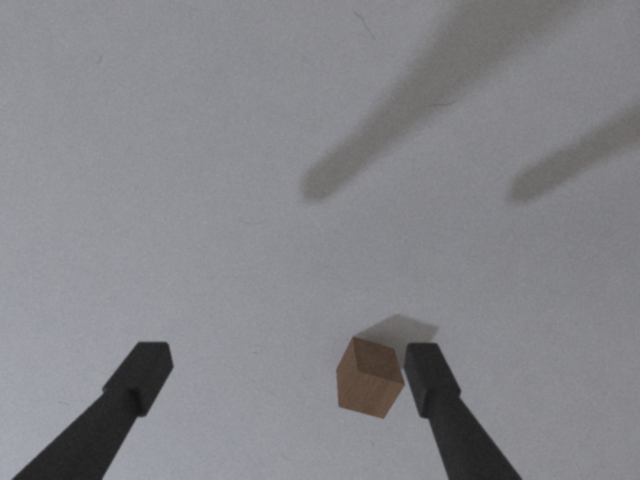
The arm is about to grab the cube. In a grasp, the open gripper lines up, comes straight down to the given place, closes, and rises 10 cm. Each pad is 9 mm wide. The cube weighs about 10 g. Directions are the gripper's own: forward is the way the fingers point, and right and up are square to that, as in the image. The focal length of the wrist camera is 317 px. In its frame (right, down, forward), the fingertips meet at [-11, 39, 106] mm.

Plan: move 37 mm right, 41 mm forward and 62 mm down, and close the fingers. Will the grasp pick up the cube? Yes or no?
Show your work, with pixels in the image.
Open fingertips: [295, 392] and [442, 392]
Their height above the table: 20 mm
Way in: clear.
The fingers overlap it by 6 mm from their tips.
Width at the pads: 29 mm
Once gripped, the pads press on it about 10° from head-on.
Weight: about 10 g
Center of mass: [367, 376], 5 mm horizontally from the middle of where it's gripped
The pads can hold that.
Answer: Yes
